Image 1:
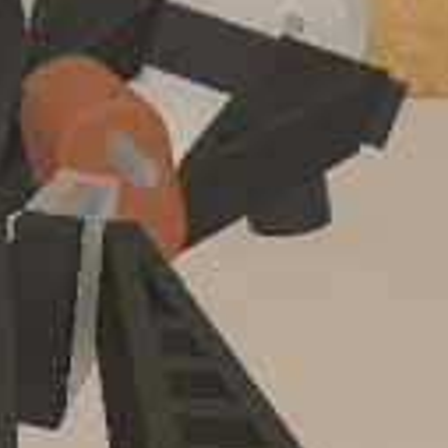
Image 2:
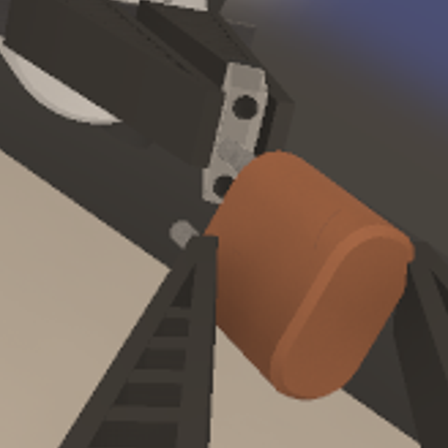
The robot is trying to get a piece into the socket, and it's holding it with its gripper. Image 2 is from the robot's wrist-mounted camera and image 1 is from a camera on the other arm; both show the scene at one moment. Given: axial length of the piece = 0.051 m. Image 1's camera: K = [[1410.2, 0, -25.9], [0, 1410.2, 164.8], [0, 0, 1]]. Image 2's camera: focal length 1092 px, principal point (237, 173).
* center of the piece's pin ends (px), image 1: (159, 232)
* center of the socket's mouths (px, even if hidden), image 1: (79, 266)
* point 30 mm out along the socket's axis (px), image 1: (122, 206)
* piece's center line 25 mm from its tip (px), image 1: (113, 181)
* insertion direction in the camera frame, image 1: [-0.30, 0.25, -0.92]
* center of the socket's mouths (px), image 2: (235, 148)
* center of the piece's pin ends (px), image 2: (201, 188)
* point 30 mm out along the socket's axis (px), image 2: (239, 201)
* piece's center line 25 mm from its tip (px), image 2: (266, 246)
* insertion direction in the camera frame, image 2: [-0.03, -0.37, 0.93]
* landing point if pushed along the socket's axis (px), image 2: (201, 146)
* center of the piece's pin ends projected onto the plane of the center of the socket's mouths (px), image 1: (128, 284)
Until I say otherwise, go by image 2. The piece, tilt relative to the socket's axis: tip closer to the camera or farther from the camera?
closer
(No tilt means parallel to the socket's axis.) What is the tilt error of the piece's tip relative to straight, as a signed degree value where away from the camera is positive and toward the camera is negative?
-7°
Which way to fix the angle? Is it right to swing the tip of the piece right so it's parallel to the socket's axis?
yes
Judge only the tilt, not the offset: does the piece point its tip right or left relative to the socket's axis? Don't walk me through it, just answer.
left
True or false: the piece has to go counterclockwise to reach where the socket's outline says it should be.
True.
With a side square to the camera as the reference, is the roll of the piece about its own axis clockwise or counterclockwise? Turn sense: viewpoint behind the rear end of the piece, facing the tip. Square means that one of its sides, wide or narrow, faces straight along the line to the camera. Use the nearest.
counterclockwise
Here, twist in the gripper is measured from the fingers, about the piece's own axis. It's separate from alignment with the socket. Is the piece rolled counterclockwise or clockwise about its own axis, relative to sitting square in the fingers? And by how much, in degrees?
32 degrees clockwise
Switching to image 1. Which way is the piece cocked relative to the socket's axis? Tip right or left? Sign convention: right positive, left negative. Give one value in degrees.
28
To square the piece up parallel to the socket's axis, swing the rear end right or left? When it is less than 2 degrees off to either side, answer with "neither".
right
